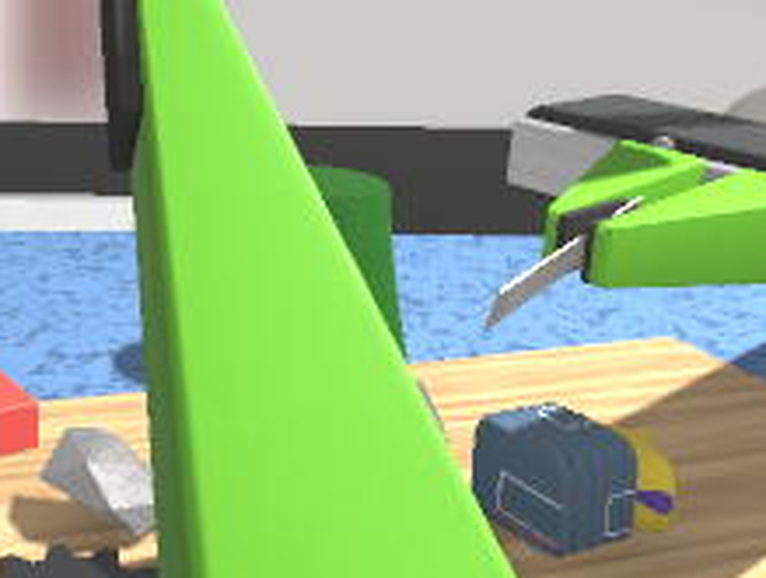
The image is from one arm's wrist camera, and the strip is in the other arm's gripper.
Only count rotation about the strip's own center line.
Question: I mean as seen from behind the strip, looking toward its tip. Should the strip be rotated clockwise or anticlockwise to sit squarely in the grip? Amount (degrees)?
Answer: 22° clockwise

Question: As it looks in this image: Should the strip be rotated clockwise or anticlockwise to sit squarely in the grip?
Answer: Anticlockwise

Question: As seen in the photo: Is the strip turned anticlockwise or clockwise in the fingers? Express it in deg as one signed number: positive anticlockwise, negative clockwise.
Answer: -22

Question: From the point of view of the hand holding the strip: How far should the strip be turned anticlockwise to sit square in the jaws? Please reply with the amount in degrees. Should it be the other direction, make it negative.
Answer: -22
